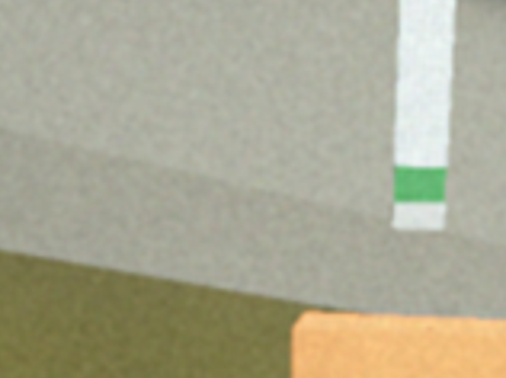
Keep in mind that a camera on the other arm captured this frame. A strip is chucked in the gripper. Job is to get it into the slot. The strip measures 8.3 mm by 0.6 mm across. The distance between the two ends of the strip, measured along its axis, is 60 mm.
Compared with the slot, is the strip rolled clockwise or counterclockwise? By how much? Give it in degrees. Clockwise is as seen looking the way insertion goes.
Hard to tell from this view: somewhere between 3 degrees clockwise and 26 degrees counterclockwise. A closer look or another angle would help.
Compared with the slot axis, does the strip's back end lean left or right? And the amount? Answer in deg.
Right, 1 degree
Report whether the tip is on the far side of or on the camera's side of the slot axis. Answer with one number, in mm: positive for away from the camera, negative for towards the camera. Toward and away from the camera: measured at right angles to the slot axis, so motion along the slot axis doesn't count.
-1.7
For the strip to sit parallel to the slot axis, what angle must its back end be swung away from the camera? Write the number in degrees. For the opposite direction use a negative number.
1
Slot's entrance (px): (403, 324)
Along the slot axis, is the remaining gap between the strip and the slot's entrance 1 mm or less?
No
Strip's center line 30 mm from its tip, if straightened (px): (424, 35)
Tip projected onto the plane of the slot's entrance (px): (414, 327)
